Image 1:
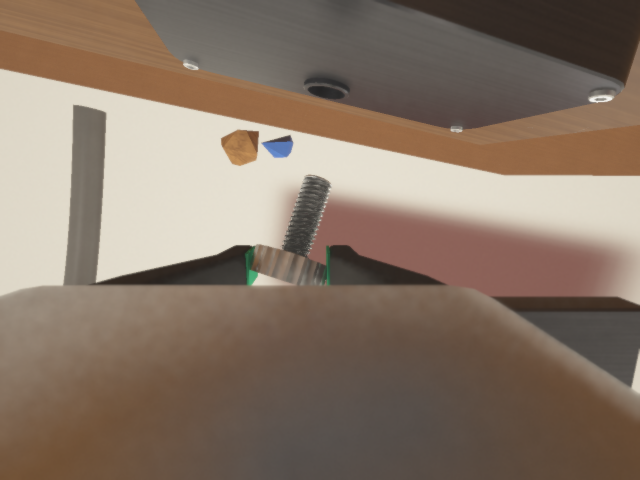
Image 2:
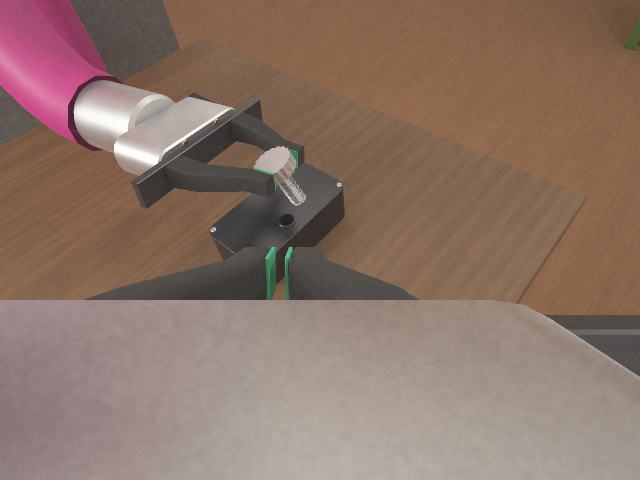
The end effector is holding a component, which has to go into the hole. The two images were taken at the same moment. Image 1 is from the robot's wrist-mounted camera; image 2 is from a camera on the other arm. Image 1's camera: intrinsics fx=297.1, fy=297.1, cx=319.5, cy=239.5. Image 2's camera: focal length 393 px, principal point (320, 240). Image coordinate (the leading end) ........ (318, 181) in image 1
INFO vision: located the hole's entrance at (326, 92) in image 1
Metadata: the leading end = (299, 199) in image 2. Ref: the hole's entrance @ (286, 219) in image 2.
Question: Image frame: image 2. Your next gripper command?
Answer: Swing the component's tail end 20° right and 5° to the near side, pivoting on its leading end. Move the component 13 mm left and 8 mm to the far side. Then push it straight in.
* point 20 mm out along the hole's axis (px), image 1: (316, 155)
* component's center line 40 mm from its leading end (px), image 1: (285, 279)
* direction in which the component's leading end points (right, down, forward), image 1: [0.30, -0.94, 0.14]
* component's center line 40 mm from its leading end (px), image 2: (271, 162)
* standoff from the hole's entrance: 28 mm
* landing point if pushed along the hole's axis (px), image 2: (303, 223)
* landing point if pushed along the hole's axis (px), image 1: (330, 106)

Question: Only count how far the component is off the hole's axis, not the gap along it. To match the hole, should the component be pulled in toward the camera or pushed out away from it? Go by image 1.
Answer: Pulled in

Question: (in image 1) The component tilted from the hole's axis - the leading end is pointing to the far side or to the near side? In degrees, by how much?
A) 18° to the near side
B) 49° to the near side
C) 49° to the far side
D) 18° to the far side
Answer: D

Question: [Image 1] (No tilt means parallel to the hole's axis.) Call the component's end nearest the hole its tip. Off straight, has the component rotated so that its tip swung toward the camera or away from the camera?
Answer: Away from the camera
